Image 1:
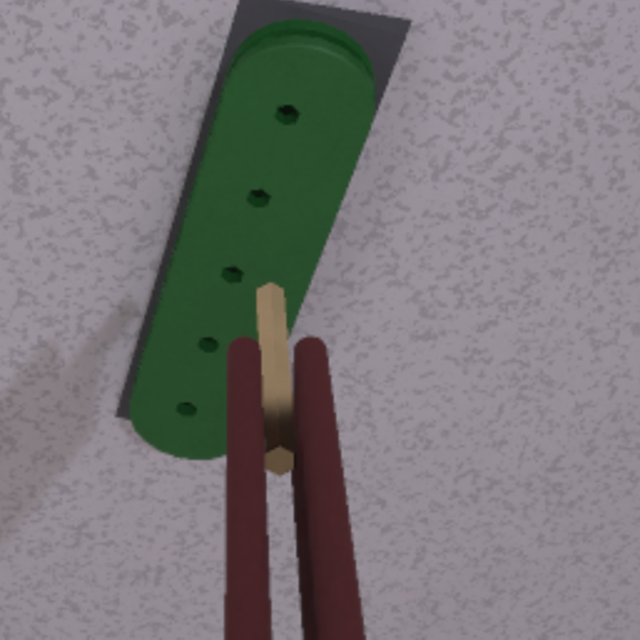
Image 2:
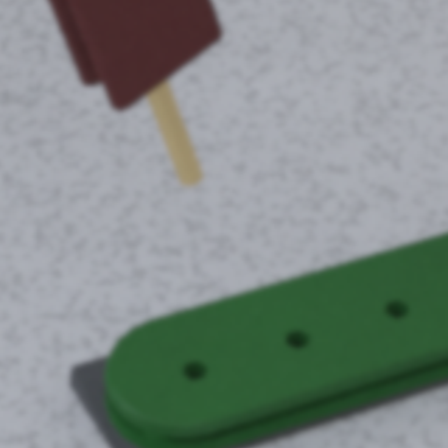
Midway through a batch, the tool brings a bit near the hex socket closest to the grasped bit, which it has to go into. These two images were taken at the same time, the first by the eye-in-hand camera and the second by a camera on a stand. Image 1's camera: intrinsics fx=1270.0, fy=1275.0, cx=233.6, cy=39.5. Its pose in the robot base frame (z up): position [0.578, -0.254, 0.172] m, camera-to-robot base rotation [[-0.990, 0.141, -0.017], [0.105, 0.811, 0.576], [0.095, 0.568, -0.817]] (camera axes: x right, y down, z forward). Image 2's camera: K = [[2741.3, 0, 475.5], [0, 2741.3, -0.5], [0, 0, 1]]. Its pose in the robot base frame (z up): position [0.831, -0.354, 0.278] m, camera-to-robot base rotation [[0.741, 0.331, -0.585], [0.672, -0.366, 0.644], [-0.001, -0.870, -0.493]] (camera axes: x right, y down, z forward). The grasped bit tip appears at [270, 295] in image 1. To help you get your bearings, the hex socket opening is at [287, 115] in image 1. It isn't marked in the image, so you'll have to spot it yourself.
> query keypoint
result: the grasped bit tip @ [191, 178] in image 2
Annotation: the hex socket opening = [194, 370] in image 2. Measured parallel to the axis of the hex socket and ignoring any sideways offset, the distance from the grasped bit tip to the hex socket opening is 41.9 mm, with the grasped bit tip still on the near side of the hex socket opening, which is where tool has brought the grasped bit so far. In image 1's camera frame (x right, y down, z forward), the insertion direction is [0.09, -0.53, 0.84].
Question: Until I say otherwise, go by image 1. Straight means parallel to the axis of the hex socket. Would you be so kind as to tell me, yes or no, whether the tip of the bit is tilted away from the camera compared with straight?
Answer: Yes
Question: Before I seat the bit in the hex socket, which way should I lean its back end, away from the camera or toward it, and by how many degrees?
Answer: Away from the camera, by 16 degrees.
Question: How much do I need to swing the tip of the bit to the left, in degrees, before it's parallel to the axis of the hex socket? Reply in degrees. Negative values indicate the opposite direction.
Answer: -4
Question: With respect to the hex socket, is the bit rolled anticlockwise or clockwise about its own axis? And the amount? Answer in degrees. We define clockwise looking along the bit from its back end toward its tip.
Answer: Unclear from this view: somewhere between 6° anticlockwise and 34° anticlockwise. I'd look again from closer, or from another side.
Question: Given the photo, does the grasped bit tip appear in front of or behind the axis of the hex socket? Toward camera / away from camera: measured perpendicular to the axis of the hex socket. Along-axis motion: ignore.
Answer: In front
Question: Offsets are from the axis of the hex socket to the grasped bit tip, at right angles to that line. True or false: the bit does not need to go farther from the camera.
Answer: False
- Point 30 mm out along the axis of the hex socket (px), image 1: [274, 242]
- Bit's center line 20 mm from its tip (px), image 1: [275, 380]
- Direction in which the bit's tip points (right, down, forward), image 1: [0.00, -0.29, 0.96]
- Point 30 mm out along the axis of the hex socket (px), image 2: [199, 232]
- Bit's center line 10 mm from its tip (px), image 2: [174, 133]
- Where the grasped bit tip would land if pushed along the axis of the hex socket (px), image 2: [185, 374]
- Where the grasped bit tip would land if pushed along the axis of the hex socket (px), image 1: [289, 106]
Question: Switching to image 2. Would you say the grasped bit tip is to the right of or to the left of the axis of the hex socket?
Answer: Left
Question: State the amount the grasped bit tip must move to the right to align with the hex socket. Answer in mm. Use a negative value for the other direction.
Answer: 1.4
